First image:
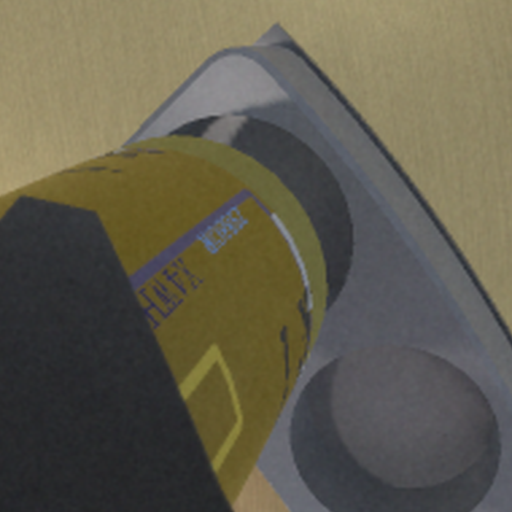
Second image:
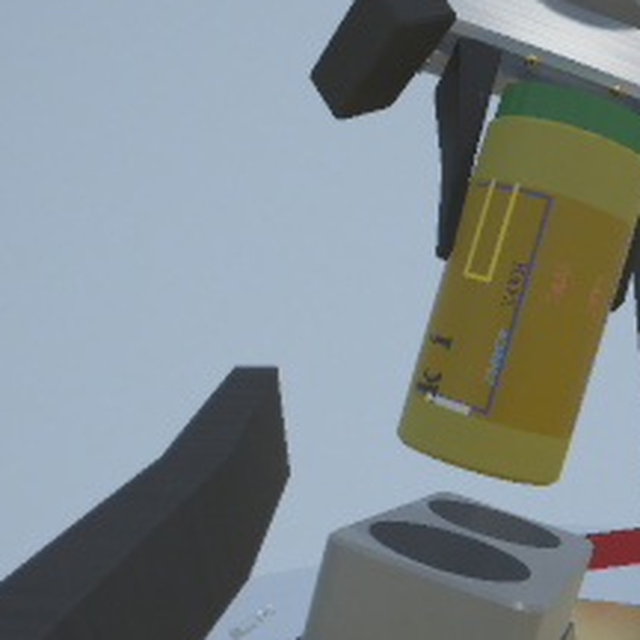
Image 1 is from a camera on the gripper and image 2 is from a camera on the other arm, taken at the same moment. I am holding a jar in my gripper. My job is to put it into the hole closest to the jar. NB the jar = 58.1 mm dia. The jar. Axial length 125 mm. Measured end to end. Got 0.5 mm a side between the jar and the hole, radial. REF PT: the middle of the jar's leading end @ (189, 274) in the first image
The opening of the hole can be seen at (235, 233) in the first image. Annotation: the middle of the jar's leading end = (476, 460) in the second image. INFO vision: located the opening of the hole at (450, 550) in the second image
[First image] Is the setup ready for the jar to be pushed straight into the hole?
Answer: Yes. It's lined up and straight, so push it straight in.
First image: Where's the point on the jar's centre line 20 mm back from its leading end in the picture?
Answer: (151, 309)
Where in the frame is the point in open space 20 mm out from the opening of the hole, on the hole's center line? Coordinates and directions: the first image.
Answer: (210, 257)
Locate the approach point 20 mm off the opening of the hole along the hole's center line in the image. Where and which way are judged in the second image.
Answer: (466, 496)
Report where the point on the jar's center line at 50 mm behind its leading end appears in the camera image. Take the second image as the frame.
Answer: (517, 320)
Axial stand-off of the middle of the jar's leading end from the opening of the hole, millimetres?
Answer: 33.0 mm
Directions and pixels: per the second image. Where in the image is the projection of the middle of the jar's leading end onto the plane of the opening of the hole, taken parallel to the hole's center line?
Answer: (449, 550)
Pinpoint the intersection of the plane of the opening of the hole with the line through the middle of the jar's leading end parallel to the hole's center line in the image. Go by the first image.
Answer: (234, 232)
